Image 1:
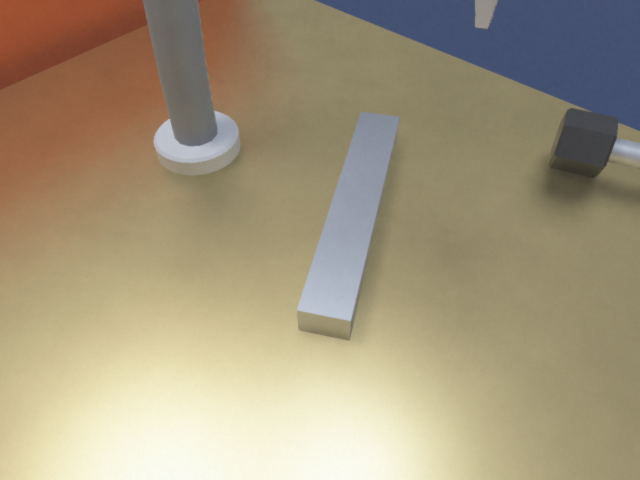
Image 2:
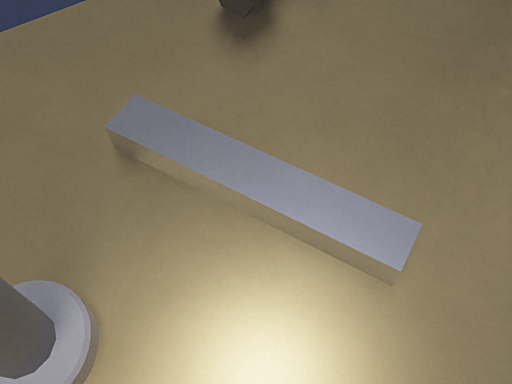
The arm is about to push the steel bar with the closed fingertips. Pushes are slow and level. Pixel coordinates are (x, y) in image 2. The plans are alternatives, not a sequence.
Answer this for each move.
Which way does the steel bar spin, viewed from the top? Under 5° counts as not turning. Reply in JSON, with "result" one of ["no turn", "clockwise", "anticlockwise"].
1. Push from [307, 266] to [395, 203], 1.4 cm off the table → {"result": "anticlockwise"}
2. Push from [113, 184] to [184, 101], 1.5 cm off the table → {"result": "clockwise"}
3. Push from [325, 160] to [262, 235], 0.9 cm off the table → {"result": "clockwise"}
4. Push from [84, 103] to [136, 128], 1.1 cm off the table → {"result": "no turn"}
